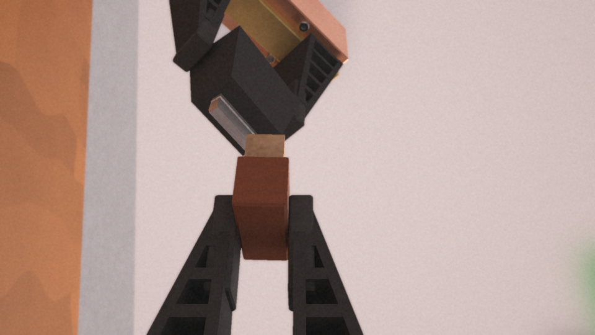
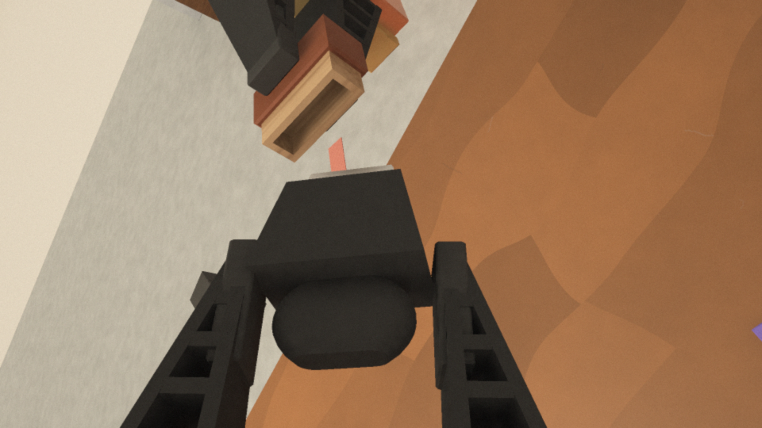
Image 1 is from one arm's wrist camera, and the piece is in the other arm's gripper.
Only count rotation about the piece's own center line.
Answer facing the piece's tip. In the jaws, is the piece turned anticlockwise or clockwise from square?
Clockwise
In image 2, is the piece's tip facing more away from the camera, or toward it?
Away
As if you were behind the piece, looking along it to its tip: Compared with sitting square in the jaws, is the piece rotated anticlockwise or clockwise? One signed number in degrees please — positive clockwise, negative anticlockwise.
-11
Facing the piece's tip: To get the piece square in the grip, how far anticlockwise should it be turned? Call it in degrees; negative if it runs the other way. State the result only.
11
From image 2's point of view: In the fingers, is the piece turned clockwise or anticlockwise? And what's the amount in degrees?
Anticlockwise, 11°
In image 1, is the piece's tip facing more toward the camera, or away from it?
Toward
